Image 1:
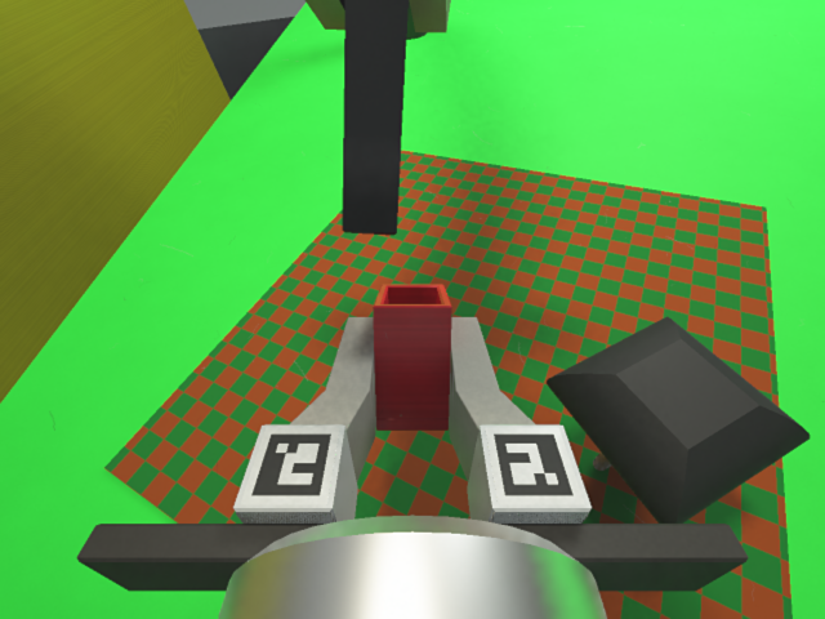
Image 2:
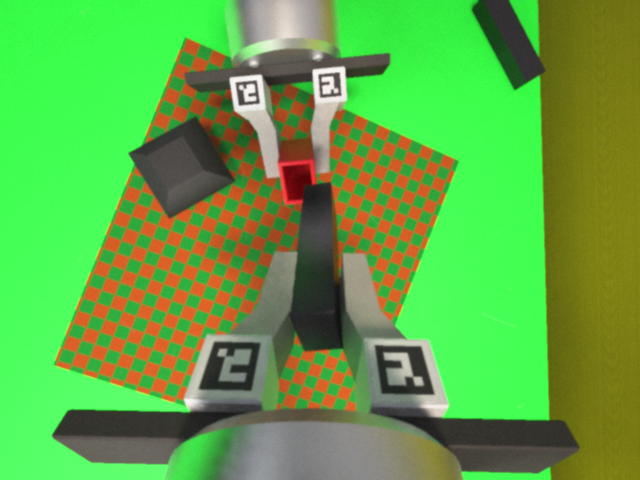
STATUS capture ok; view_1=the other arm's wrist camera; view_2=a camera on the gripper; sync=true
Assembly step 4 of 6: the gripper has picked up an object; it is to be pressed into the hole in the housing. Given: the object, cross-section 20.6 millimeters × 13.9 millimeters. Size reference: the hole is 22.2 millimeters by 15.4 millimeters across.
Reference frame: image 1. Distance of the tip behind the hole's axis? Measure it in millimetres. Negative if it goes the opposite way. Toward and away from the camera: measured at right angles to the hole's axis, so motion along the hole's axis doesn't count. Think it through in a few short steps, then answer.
Image 1: tip at (370, 231), hole at (412, 293)
Image 2: tip at (320, 200), hole at (298, 183)
Let g be the gap along the axis, d the offset away from image 1's camera, and s the offset to the right in image 1
s ≈ -11.7 mm
In image 1 it looks 17.5 mm out along the axis: 0.97 g + 0.23 d + 0.01 s = 17.5
In image 2 it looks 8.3 mm out along the axis: 0.45 g + 0.87 d + 0.18 s = 8.3
Solving: g = 17.5 mm, d = 2.9 mm
So: 2.9
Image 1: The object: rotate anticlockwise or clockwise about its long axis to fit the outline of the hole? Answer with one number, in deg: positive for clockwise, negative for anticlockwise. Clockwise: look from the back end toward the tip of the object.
5
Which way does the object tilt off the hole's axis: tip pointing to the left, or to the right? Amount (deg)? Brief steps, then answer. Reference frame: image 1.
Tip at (370, 231)
50 mm back along its center line: (376, 24)
If it were straight, that would be at (364, 23)
The difference has a component of 12.8 px to the right
At about 4.1 px/mm, that's 12.8 / 4.1 = 3.1 mm
Its back end leans asin(3.1 / 50) = 4° that way, so its tip points to the left
So: left, 4°
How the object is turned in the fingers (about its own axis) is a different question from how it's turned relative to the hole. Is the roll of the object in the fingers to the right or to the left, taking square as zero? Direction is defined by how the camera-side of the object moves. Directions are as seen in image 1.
right
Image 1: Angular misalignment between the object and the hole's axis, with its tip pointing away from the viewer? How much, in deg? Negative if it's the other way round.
0
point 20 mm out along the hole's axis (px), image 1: (412, 222)
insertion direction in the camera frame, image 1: [0.00, 0.96, 0.27]
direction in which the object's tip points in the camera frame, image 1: [-0.06, 0.96, 0.26]
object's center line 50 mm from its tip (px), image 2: (319, 265)
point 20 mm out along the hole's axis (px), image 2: (298, 201)
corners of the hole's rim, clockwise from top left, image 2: (282, 166), (310, 164), (313, 199), (288, 201)
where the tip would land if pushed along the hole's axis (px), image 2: (319, 185)
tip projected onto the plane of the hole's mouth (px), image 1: (372, 292)
